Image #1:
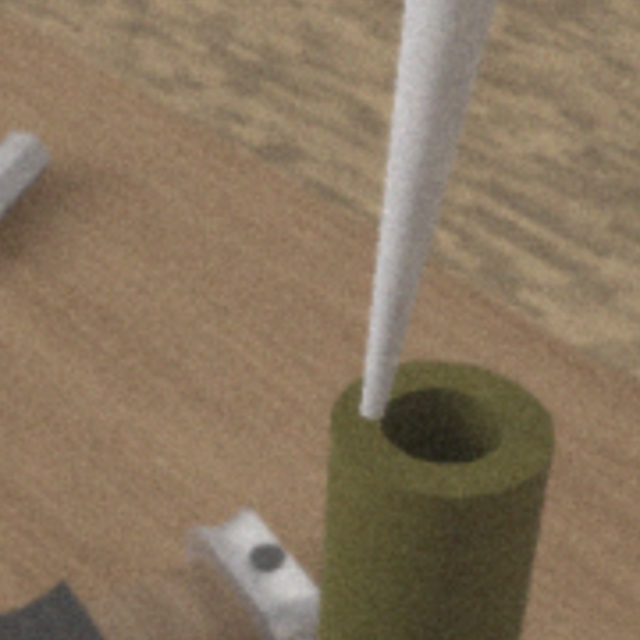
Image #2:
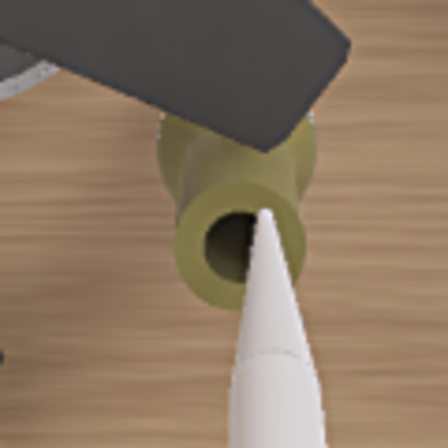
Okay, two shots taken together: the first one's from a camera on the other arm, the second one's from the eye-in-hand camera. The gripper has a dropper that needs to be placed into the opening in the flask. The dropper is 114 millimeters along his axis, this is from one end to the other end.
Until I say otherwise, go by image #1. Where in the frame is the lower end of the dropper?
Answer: (372, 412)

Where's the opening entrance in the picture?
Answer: (441, 424)

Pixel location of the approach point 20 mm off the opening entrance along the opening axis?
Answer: (472, 164)

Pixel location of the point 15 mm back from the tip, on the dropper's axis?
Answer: (410, 212)

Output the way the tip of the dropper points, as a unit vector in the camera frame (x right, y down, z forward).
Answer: [-0.08, 0.83, 0.55]

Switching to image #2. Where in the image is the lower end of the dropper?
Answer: (264, 215)

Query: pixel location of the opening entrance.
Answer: (239, 247)

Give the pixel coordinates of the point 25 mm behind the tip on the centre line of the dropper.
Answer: (269, 293)

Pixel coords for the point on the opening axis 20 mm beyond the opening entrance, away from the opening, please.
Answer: (241, 286)

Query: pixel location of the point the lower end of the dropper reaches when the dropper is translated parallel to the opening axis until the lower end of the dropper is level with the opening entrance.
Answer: (264, 213)

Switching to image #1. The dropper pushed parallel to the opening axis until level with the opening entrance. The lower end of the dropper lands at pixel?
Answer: (371, 427)

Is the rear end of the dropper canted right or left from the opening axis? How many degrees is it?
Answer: 5° right

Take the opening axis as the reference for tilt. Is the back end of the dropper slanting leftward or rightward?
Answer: It slants rightward.

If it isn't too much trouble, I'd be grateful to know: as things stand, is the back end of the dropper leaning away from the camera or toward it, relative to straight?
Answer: Away

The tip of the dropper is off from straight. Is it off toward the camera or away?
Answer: toward

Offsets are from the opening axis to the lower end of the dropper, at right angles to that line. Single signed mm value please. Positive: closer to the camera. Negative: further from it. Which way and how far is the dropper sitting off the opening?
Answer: 1.0

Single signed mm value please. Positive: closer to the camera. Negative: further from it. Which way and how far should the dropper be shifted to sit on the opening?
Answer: -1.0
